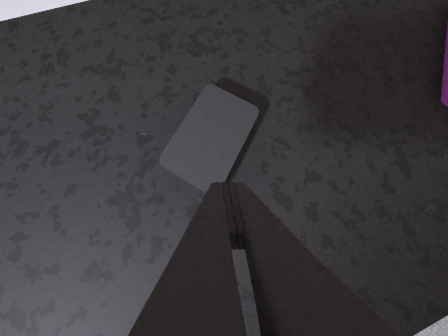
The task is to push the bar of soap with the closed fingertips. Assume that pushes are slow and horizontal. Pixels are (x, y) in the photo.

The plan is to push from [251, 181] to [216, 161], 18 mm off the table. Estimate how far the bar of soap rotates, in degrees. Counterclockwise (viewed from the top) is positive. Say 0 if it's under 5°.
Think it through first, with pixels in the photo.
In the photo, it goes mostly left.
The center of mass is at [211, 138].
The push's line passes below the center of mass.
Pushing left, below the center of mass, turns it clockwise.
Answer: -17
